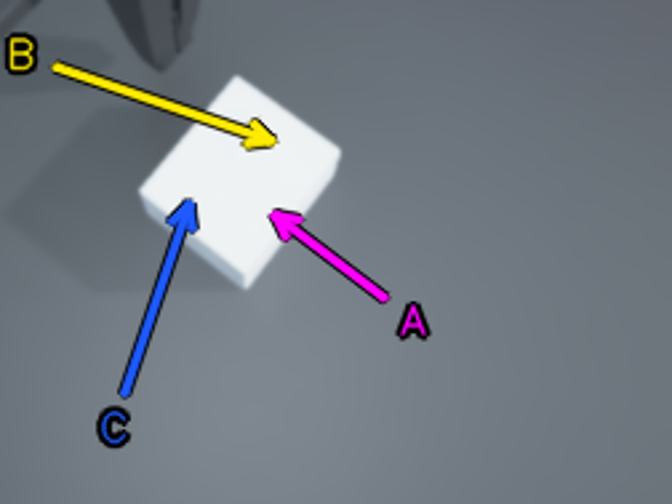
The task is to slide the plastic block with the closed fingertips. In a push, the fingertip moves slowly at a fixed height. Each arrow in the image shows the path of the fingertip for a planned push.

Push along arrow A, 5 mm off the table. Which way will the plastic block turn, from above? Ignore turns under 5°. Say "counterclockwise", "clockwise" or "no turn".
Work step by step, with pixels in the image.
The push goes from (384, 297) to (275, 215).
In the image, it goes mostly left.
The center of mass is at (240, 182). Projected to the push's height, it's at (240, 189).
The push's line passes through the center of mass.
Pushing left, through the center of mass, slides it with almost no turn.
Answer: no turn
